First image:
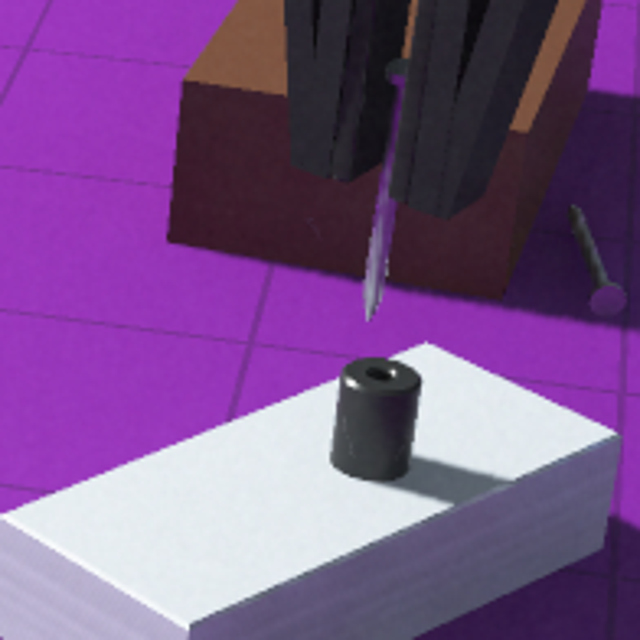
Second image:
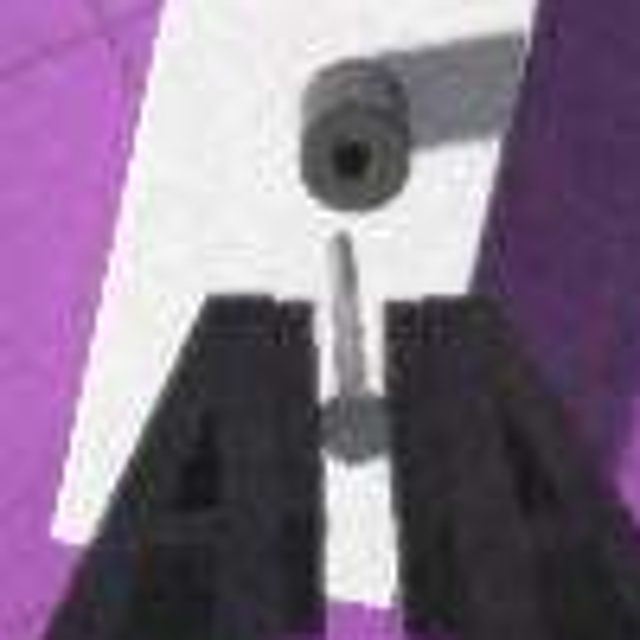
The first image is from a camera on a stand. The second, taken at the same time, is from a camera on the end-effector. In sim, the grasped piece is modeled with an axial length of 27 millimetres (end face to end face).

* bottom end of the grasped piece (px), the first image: [368, 321]
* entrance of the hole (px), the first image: [382, 373]
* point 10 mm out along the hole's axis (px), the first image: [394, 282]
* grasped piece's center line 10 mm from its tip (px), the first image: [382, 229]
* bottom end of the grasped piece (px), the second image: [339, 230]
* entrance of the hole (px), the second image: [354, 161]
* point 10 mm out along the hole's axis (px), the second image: [356, 218]
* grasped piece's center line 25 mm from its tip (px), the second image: [354, 414]
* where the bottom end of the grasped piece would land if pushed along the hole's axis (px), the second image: [338, 193]
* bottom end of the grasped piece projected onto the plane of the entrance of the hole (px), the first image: [360, 378]

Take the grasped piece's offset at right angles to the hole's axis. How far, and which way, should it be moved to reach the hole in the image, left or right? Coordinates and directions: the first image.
1.9 mm right

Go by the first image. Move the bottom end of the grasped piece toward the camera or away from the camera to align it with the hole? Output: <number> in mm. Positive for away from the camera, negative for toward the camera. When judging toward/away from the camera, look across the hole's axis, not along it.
+1.5

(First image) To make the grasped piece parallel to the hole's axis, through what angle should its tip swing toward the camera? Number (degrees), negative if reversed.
+1.7

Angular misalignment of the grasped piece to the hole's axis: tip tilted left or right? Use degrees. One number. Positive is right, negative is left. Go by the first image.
-1.0
